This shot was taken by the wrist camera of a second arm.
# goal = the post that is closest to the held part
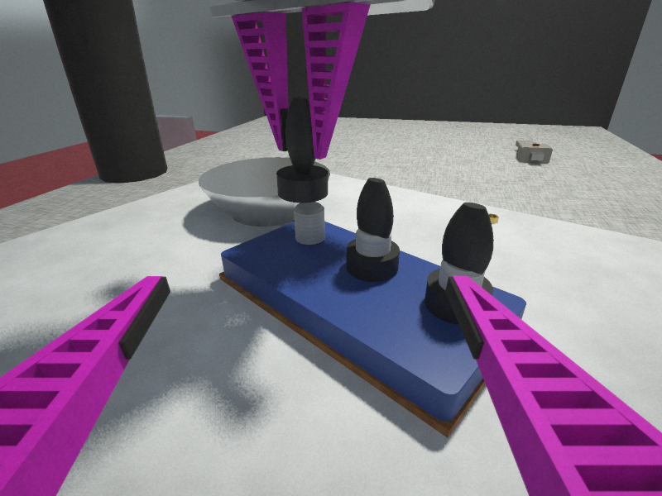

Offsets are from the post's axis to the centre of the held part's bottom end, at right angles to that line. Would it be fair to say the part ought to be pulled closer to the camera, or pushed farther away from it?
pushed
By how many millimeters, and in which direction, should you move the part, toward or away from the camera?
10 mm away from the camera
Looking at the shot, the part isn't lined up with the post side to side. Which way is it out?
Left
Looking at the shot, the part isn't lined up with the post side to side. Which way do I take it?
Right
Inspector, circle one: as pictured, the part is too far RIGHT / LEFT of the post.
Left
